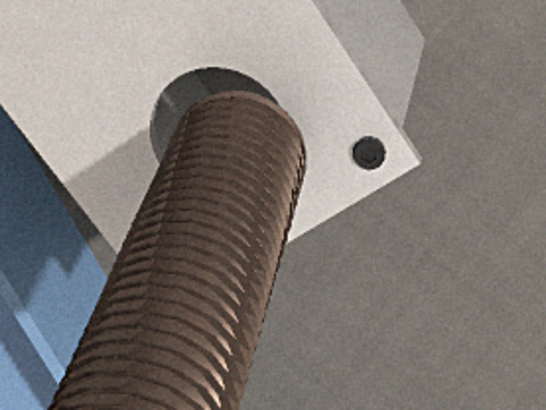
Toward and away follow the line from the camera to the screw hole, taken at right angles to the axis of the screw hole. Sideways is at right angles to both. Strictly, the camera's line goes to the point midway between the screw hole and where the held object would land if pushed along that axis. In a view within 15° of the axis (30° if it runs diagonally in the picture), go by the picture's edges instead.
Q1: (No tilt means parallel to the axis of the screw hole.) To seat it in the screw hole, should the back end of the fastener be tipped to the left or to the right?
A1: left
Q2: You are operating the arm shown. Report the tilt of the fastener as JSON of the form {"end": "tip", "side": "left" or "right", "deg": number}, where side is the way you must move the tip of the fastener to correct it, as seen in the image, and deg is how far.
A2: {"end": "tip", "side": "right", "deg": 4}
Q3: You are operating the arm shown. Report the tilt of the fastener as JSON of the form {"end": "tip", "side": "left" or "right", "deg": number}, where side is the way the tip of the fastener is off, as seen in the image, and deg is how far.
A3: {"end": "tip", "side": "left", "deg": 4}
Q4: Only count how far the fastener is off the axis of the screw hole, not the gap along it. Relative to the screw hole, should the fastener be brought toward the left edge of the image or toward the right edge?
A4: It should be brought toward the left edge.
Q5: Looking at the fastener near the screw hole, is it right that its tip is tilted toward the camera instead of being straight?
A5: Yes
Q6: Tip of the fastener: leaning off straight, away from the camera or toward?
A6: Toward
